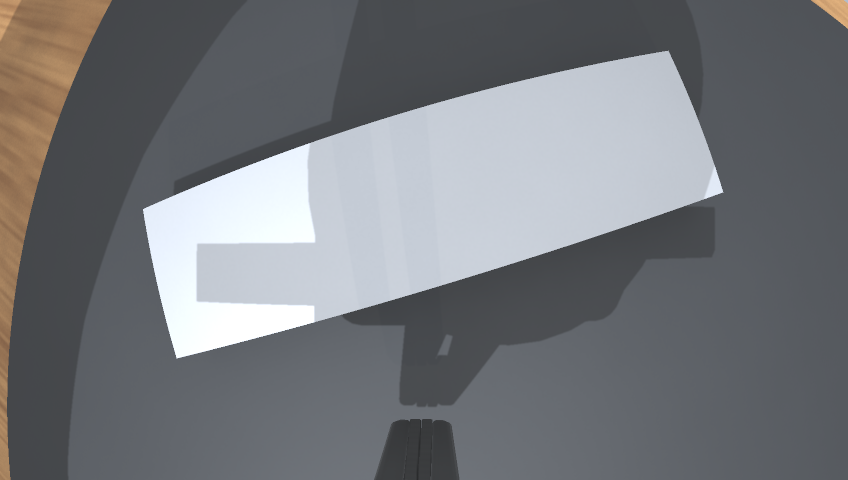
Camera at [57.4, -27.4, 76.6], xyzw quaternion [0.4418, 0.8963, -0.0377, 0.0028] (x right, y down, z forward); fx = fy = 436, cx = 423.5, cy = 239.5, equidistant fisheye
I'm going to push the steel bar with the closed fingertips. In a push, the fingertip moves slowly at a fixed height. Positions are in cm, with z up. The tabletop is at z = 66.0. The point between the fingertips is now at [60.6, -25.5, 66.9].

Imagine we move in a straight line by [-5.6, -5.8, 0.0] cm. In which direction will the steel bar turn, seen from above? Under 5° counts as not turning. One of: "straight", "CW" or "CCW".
CW
